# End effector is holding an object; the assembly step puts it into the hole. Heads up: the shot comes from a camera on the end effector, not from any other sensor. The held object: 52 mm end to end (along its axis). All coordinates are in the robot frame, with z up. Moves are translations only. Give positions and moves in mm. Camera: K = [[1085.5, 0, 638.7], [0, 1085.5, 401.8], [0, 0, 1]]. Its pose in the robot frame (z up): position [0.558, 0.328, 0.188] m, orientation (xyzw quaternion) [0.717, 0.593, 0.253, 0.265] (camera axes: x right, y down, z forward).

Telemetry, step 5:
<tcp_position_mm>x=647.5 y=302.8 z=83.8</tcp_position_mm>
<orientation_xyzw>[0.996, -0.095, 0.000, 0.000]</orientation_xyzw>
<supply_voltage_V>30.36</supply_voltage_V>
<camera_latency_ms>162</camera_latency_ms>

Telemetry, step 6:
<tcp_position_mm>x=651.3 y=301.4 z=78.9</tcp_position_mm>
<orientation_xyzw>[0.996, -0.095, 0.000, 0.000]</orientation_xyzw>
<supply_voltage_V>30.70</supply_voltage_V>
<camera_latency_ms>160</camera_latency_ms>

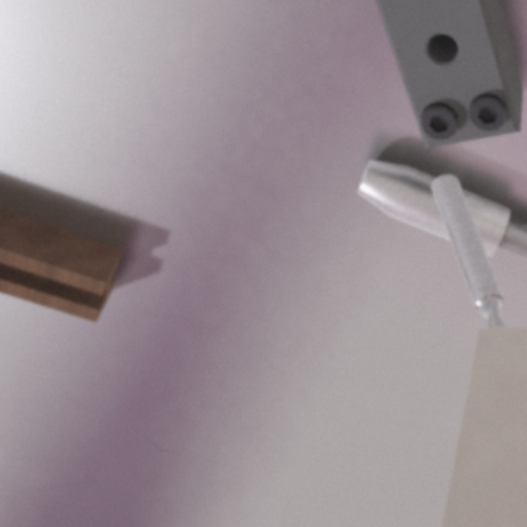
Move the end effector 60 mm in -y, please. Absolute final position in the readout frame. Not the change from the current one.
x=651.3 y=241.4 z=78.9
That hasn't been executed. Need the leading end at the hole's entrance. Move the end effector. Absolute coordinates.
x=645.2 y=300.3 z=47.0
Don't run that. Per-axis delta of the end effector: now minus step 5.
x=3.8 y=-1.4 z=-4.9
